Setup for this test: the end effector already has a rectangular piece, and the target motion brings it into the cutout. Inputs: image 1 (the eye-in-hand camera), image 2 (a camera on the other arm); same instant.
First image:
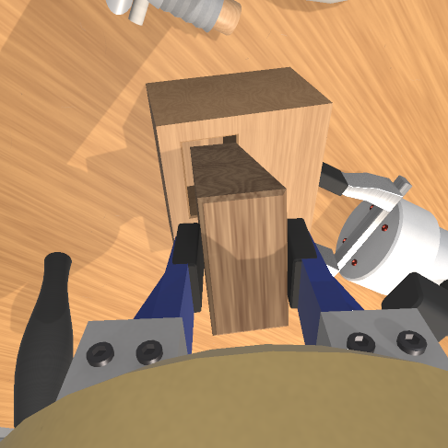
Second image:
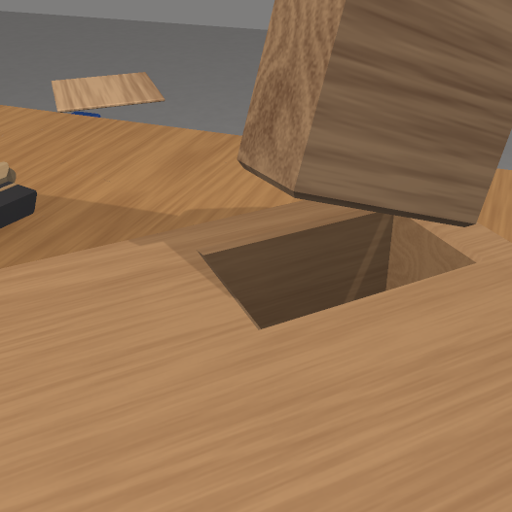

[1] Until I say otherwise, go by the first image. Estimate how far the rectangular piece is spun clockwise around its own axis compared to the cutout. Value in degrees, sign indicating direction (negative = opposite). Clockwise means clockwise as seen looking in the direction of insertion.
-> +0.6
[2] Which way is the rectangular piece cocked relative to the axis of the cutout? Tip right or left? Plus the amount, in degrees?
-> 0.5° right
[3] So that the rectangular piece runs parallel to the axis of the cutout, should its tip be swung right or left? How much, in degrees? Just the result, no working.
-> 0.5° left
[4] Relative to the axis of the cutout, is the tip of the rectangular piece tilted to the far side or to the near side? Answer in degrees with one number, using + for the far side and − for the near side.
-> +21.5
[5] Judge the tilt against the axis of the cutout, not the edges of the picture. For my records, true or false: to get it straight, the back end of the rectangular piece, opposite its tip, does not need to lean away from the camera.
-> False
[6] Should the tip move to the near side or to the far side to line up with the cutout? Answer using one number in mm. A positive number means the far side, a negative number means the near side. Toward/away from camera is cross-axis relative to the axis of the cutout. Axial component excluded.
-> +3.1
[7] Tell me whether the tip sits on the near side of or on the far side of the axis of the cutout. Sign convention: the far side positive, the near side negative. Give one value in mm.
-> -3.1
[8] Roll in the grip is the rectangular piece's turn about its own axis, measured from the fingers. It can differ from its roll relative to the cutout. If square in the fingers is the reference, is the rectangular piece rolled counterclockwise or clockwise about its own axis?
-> Counterclockwise
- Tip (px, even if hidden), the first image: (216, 185)
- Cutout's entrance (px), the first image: (212, 179)
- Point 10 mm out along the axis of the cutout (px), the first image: (216, 189)
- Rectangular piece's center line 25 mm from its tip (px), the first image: (221, 199)
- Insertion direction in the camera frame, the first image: [-0.24, -0.65, 0.72]
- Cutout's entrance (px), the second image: (338, 254)
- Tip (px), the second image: (356, 198)
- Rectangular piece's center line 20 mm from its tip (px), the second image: (390, 86)
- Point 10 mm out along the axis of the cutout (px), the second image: (341, 207)
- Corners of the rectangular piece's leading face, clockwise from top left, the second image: (243, 168), (401, 198), (464, 227), (294, 198)
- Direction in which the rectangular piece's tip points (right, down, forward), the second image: [-0.26, 0.92, 0.31]
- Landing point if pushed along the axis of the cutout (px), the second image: (352, 250)
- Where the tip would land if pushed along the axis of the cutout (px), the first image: (211, 174)
